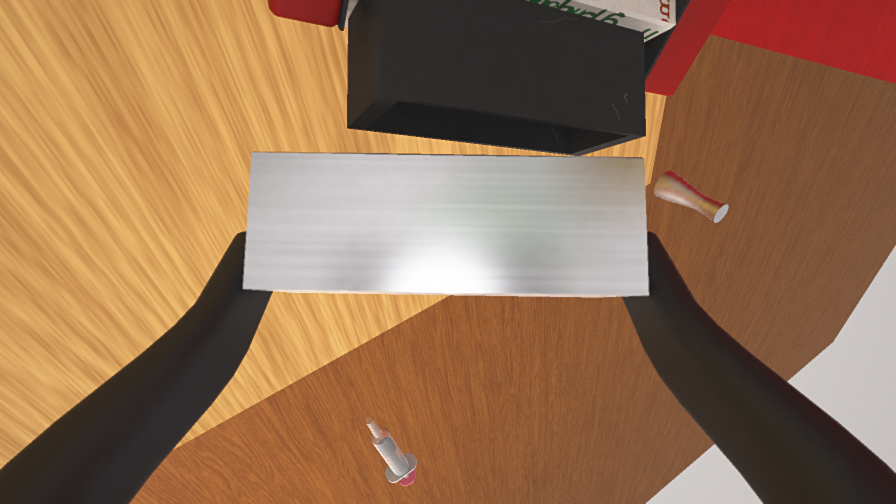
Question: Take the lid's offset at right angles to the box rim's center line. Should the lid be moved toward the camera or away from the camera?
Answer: away from the camera
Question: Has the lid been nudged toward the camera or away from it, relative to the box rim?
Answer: Toward it
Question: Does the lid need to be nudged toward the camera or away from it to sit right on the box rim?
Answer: Away from it
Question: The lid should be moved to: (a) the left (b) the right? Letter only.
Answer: b
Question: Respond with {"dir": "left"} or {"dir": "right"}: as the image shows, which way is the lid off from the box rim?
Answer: {"dir": "left"}
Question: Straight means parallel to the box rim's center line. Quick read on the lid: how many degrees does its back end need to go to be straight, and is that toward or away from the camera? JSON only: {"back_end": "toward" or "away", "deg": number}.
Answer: {"back_end": "away", "deg": 4.0}
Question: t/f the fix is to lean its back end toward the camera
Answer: false
